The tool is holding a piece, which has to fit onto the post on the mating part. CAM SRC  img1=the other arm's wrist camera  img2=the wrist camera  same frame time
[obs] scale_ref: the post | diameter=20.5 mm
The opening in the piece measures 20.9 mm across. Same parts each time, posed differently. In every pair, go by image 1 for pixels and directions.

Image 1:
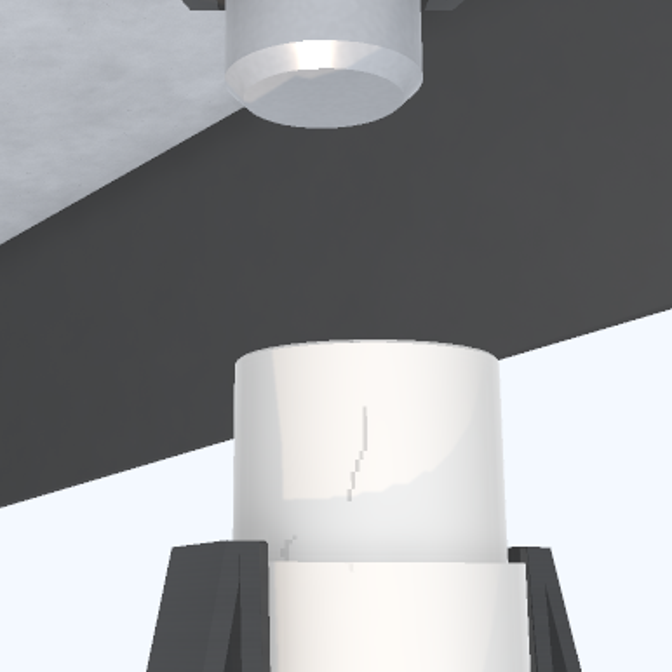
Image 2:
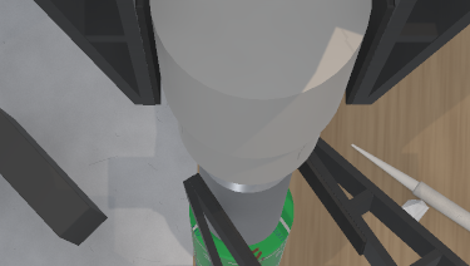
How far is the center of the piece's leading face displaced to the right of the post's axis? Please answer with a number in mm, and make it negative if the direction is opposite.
3.9

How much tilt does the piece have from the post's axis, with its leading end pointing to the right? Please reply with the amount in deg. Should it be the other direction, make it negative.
0.0

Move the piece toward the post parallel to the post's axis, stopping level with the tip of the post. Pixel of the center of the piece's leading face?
(361, 83)

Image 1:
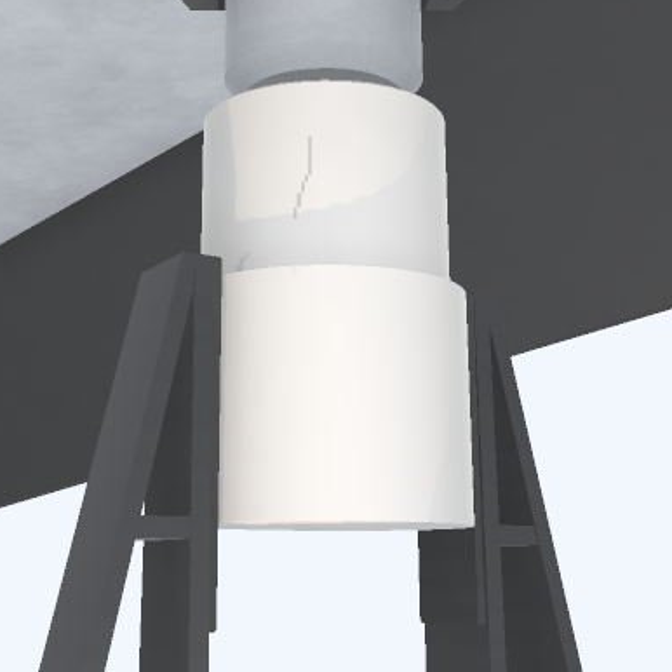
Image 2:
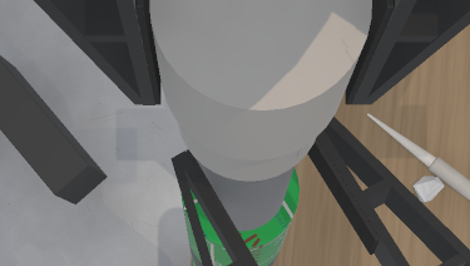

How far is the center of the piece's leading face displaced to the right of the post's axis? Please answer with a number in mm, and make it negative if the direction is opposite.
0.0

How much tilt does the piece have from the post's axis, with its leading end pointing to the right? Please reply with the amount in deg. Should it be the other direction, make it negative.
0.0

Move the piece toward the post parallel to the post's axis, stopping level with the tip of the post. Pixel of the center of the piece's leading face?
(323, 100)

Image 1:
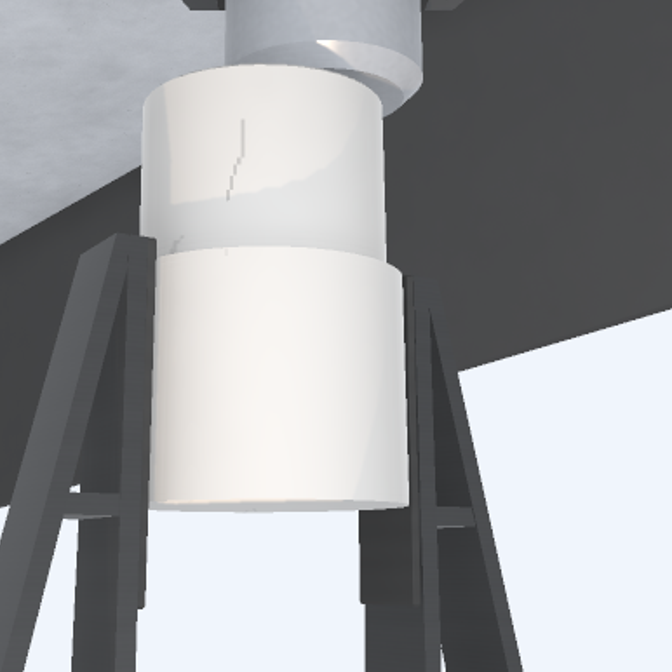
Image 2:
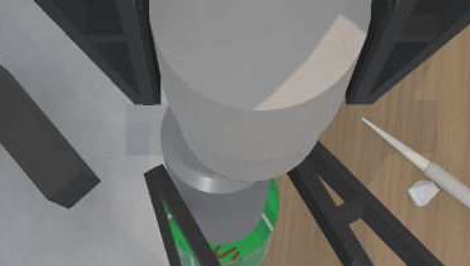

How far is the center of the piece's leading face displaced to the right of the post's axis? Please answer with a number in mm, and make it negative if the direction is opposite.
-6.2

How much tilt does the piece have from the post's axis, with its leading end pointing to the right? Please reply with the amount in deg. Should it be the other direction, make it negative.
-0.5

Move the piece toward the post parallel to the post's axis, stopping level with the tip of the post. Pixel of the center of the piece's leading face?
(262, 101)

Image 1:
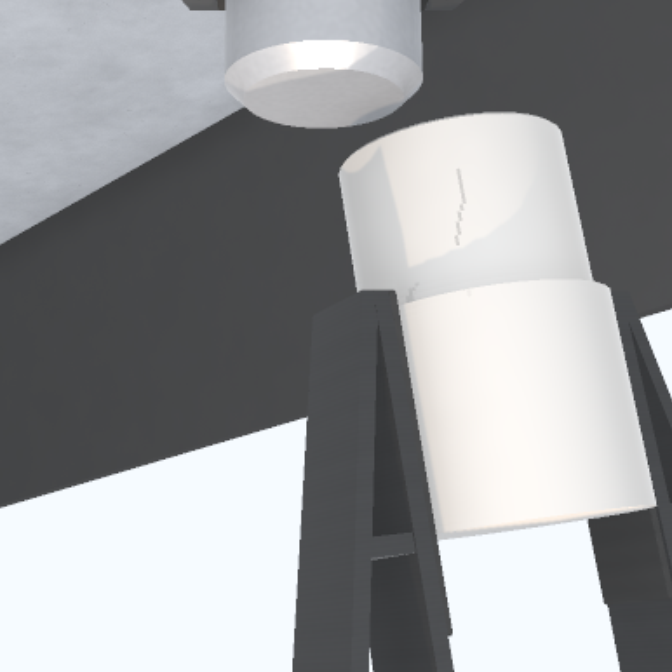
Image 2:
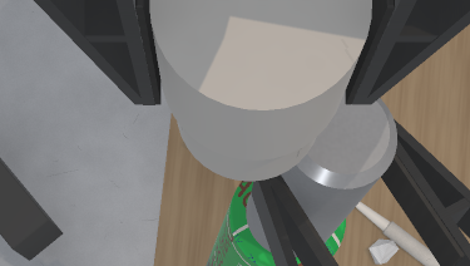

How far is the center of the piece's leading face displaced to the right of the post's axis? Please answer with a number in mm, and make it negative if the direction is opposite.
13.2

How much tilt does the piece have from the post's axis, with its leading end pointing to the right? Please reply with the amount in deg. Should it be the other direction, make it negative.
-7.9

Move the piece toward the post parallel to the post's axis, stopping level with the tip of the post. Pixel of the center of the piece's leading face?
(448, 132)

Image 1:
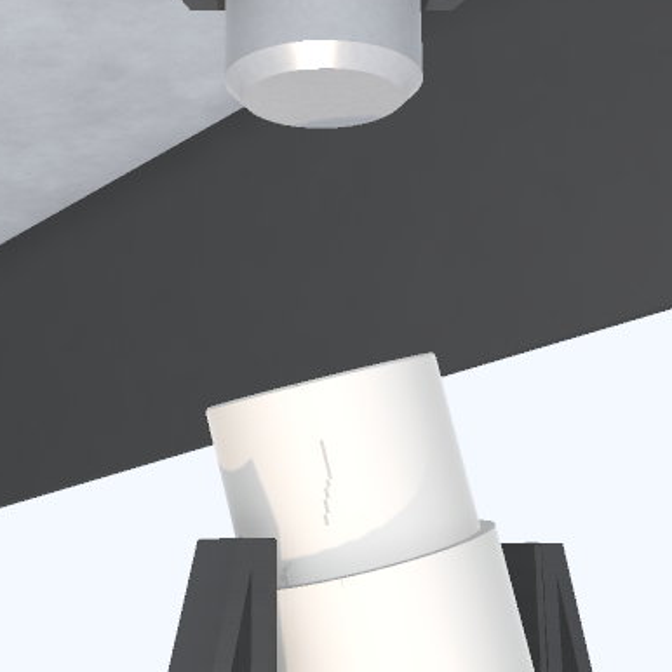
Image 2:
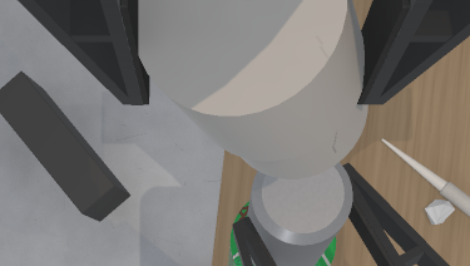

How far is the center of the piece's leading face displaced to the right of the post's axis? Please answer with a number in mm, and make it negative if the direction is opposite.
-0.6

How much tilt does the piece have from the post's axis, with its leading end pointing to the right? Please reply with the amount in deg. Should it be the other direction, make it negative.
-13.8

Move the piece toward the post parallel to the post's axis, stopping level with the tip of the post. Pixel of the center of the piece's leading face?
(318, 129)
